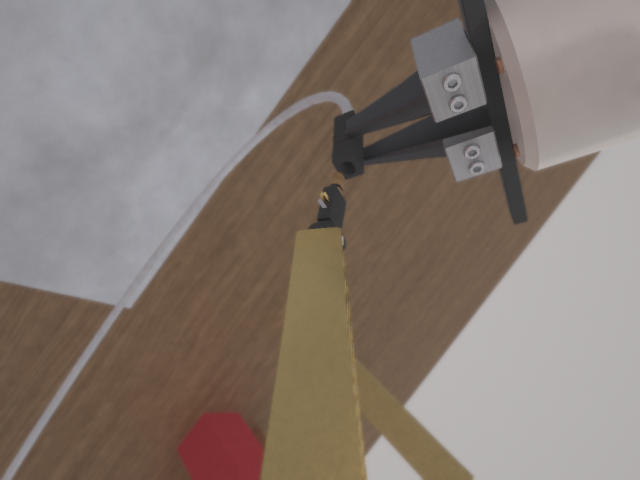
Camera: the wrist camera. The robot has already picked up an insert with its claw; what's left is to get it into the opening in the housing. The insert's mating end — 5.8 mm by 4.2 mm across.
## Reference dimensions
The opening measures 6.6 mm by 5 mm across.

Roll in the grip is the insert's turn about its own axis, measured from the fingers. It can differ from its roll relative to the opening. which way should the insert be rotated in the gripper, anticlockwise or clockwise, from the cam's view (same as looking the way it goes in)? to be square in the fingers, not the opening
clockwise

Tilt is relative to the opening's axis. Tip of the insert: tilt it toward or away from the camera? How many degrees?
Away, 7°

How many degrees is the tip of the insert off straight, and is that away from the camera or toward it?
7°, toward the camera

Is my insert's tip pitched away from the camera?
No.

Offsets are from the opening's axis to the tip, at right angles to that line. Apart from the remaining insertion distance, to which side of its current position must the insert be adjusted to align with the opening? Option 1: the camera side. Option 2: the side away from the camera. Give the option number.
1

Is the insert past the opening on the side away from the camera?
Yes

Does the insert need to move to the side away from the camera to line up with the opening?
No

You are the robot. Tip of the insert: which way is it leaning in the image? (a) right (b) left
a

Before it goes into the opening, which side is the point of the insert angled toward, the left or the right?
It's angled toward the right.

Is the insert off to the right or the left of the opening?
It's off to the left.

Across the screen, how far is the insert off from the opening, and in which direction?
3 mm to the left
